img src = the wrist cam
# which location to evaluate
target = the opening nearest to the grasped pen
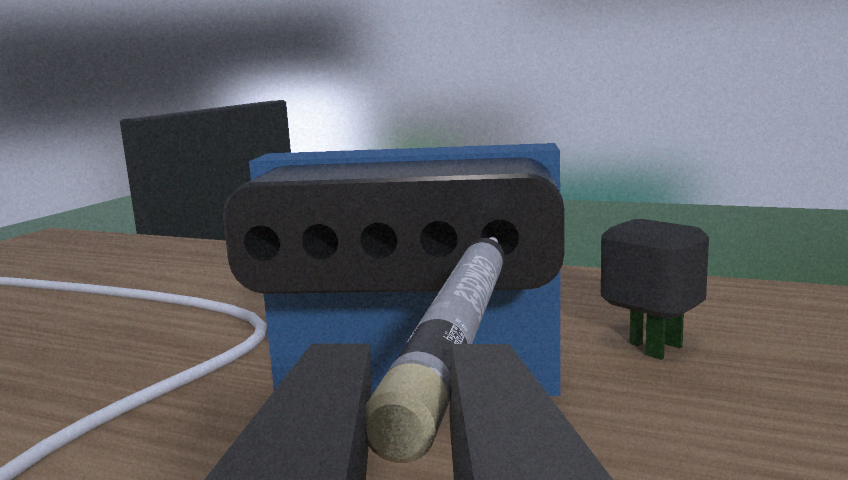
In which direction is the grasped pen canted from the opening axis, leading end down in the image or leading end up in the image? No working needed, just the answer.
Down

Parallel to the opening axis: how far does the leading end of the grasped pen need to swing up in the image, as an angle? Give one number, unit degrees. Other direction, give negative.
2

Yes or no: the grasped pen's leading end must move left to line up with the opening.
No

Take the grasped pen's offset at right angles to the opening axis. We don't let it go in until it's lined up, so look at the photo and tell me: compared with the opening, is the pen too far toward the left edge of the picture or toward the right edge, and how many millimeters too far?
Toward the left edge, 1 mm

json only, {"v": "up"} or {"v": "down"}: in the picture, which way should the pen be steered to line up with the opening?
{"v": "down"}

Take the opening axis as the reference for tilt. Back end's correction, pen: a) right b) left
a
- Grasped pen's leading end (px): (494, 238)
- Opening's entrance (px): (499, 237)
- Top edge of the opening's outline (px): (500, 219)

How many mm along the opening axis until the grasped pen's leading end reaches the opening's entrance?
Unclear from nearly end-on: roughly 0 to 13 mm. A look from the side would settle it.
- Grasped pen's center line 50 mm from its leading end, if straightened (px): (495, 312)
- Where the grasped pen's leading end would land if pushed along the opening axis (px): (494, 227)
